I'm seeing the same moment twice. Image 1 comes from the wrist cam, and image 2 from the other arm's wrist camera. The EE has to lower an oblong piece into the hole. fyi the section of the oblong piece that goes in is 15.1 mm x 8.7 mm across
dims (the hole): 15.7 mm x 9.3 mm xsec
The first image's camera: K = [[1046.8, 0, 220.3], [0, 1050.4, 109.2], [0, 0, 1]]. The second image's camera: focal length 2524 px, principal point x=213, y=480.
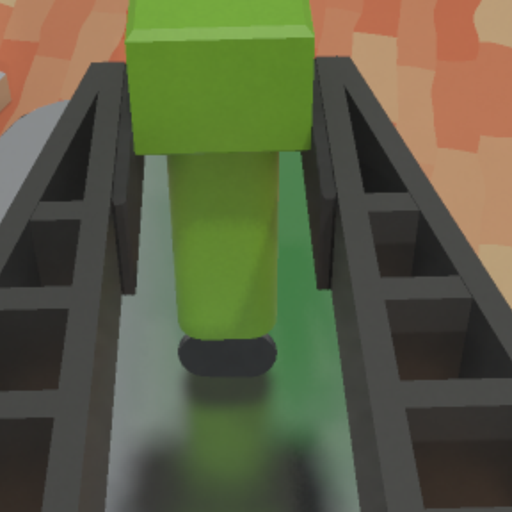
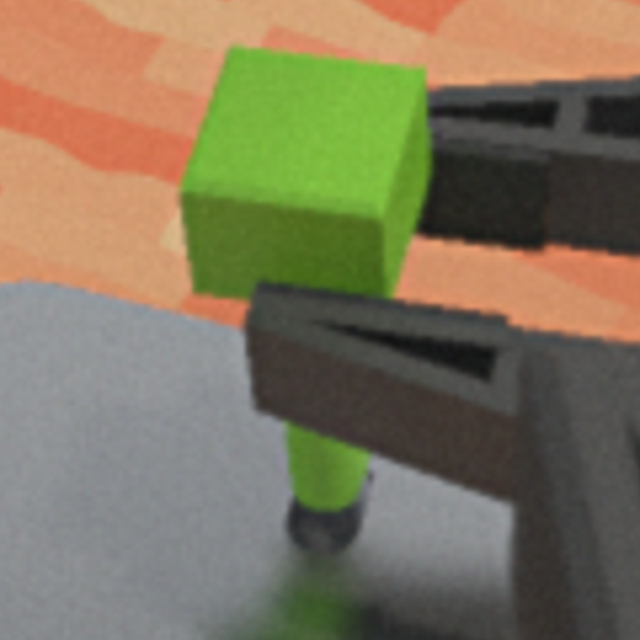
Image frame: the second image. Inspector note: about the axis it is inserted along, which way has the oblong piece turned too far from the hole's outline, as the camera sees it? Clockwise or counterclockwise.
counterclockwise

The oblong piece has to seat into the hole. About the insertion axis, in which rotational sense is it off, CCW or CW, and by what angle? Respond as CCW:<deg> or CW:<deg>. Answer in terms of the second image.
CCW:2.4

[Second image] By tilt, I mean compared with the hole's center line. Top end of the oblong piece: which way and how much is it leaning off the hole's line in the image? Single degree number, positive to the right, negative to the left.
-6.5°

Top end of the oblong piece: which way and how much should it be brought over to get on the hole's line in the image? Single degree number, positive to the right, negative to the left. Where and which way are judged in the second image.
6.5°
